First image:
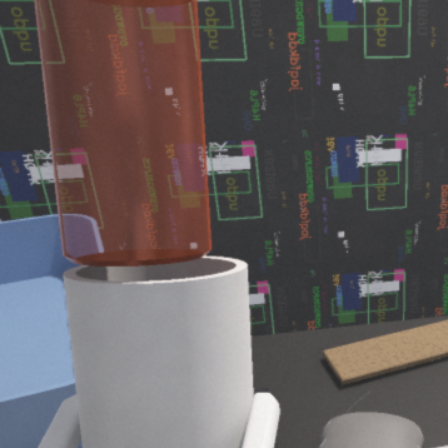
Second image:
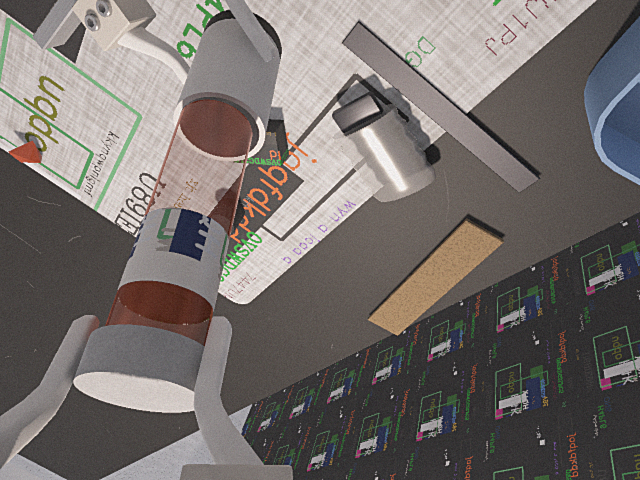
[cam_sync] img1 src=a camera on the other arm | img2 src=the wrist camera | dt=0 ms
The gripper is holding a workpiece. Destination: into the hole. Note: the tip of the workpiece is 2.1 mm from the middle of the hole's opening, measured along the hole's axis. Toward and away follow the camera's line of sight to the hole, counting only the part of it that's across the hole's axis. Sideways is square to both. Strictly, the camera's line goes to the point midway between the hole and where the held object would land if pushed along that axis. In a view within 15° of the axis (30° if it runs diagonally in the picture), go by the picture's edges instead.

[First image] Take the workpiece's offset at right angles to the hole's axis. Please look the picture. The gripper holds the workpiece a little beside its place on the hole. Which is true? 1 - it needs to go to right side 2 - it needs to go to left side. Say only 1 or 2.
1
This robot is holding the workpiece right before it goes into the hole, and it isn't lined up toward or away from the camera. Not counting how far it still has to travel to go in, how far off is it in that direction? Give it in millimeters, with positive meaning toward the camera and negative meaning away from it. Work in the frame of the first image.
+1.3 mm
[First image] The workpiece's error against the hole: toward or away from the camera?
Toward
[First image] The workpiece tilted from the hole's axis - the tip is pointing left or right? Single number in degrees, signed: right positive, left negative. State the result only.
0
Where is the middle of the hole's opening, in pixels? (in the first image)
(159, 267)
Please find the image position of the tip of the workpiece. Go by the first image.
(140, 256)
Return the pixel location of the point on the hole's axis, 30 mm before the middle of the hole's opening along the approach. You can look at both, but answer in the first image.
(144, 73)
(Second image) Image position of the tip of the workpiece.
(216, 126)
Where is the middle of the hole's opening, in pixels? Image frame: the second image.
(219, 129)
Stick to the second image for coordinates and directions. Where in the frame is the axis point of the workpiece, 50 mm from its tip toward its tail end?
(175, 270)
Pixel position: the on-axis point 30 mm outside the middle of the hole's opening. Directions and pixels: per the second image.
(198, 206)
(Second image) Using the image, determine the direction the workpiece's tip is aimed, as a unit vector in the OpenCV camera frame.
[0.08, -0.82, 0.57]
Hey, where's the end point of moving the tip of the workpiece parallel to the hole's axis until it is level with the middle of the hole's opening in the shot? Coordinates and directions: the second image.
(218, 121)
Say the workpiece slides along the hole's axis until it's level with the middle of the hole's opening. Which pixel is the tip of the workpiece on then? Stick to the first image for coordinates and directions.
(142, 270)
